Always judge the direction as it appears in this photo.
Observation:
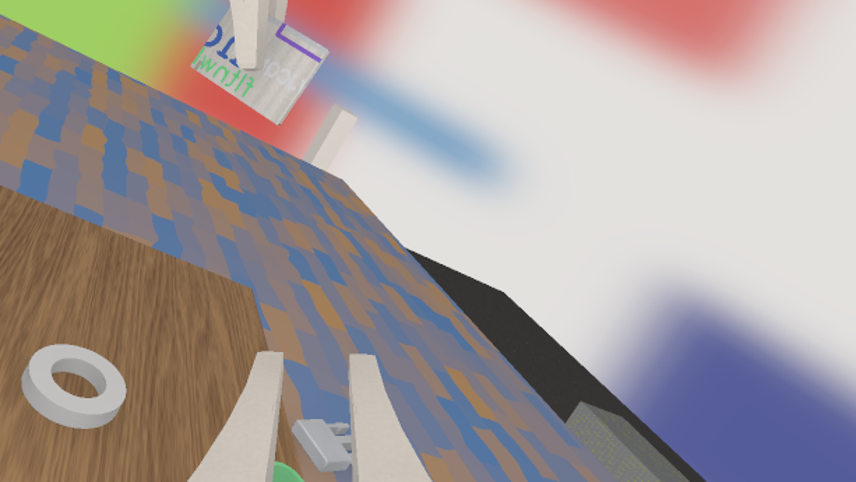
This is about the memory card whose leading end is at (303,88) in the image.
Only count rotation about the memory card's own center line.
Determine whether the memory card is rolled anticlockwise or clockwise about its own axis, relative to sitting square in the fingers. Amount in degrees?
Clockwise, 9°
